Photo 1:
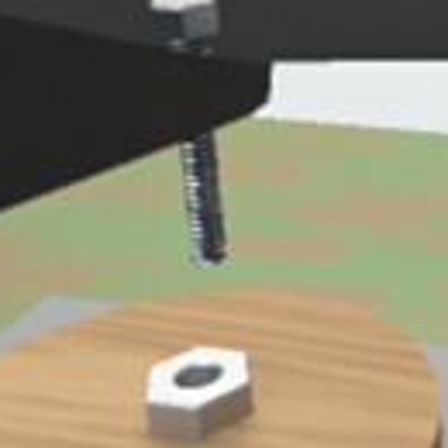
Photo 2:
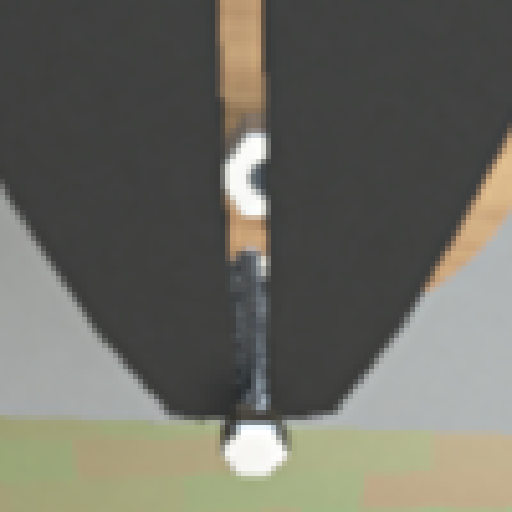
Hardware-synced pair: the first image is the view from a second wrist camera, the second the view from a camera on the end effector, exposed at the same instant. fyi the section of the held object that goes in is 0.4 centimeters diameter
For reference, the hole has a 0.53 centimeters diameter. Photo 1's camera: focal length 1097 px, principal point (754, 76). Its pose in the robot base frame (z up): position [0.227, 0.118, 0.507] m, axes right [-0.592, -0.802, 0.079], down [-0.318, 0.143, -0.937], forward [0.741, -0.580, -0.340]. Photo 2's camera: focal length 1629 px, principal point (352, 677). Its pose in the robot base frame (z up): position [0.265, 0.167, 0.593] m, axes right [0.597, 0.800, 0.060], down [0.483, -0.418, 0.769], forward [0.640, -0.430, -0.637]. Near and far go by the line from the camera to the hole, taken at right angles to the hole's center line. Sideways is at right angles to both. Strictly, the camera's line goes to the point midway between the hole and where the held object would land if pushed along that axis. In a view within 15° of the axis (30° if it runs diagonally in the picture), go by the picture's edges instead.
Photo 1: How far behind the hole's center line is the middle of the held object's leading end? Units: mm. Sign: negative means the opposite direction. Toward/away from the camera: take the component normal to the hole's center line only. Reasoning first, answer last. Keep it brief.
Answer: Photo 1: tip at (209, 259), hole at (198, 374)
Photo 2: tip at (248, 260), hole at (271, 178)
Let g be the gap along the axis, d the offset away from photo 1's camera, and s the offset to the right in photo 1
s ≈ 2.5 mm
In photo 1 it looks 13.0 mm out along the axis: 0.84 g + 0.55 d - 0.01 s = 13.0
In photo 2 it looks -3.1 mm across the axis (right is positive): 0.47 d - 0.88 s = -3.1
Solving: g = 16.8 mm, d = -1.9 mm
Final answer: -1.9
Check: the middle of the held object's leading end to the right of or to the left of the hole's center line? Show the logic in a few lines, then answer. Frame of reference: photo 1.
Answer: Tip at (209, 259), hole at (198, 374)
Gap along the axis ≈ 16.7 mm
Pushed straight in, it lands at (222, 378)
Its miss has a component of 23.2 px to the right
Scale that way ≈ 9.16 px/mm
Offset = 23.2 / 9.16 = 2.5 mm
Final answer: right
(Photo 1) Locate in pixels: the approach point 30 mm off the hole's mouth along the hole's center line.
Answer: (174, 153)
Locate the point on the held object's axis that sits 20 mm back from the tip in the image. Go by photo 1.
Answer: (193, 102)
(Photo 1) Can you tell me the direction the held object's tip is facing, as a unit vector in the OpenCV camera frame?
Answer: [-0.08, 0.94, 0.34]
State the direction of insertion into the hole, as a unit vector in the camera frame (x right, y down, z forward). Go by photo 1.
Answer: [-0.08, 0.94, 0.34]
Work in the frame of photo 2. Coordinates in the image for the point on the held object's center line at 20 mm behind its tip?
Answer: (252, 375)
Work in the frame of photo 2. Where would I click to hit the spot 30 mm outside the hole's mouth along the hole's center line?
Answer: (279, 336)
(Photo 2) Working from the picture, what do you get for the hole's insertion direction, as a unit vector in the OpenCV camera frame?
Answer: [-0.06, -0.77, 0.64]
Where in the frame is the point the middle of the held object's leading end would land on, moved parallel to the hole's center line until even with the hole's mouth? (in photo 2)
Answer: (245, 176)
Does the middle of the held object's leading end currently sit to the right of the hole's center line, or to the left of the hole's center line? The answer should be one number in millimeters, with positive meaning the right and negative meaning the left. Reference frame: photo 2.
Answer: -3.1
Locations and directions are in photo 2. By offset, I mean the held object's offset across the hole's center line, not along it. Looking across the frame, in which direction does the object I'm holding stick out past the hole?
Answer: To the left.
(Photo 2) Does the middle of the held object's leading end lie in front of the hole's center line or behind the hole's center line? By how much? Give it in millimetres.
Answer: 0.3 mm in front
